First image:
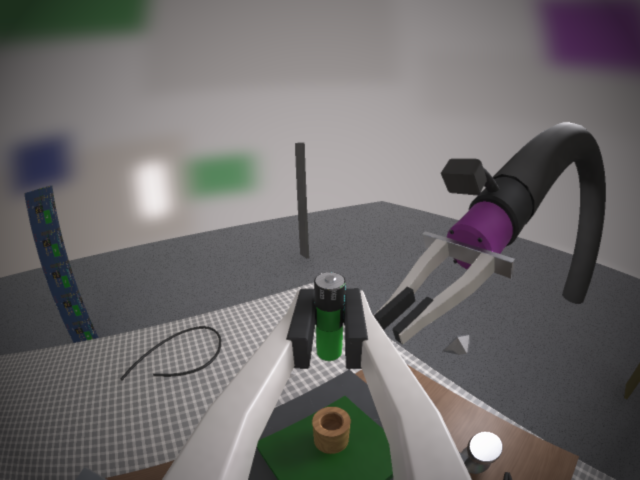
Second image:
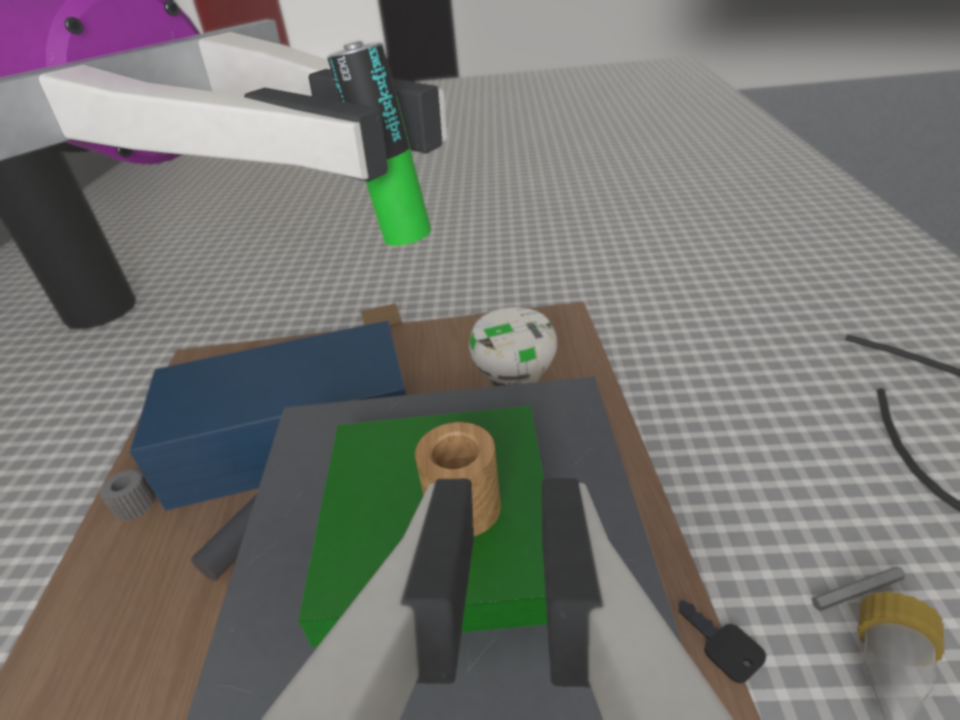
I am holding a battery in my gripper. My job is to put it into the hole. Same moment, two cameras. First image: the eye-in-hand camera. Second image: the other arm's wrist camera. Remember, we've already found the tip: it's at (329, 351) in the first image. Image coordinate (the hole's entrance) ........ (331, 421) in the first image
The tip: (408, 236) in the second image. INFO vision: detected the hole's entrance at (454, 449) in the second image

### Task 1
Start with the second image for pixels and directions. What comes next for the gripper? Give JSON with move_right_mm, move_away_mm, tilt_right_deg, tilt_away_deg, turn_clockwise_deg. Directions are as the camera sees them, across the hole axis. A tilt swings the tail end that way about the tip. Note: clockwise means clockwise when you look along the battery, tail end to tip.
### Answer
{"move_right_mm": 3.6, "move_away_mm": -5.2, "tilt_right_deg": 6, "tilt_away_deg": -4, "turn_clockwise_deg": 0}

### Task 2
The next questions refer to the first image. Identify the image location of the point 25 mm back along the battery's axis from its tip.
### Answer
(329, 320)

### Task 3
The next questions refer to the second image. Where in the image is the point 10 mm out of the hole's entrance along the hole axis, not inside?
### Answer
(451, 430)

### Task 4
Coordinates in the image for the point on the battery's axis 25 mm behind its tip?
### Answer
(383, 150)

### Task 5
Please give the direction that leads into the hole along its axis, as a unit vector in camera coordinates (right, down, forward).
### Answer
[0.09, 0.80, 0.60]

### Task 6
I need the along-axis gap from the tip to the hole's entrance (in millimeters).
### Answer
83.6

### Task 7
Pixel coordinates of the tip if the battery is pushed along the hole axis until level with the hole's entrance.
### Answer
(443, 441)

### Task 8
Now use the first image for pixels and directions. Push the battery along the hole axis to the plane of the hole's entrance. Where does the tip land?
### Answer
(329, 427)
